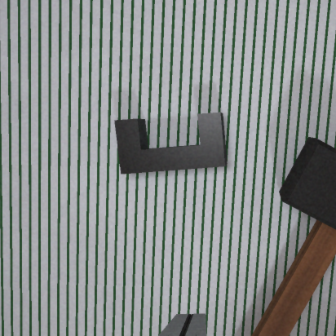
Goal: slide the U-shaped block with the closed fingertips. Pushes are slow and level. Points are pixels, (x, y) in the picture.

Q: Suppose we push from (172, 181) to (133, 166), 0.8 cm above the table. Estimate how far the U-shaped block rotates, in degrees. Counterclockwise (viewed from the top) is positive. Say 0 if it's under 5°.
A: -12
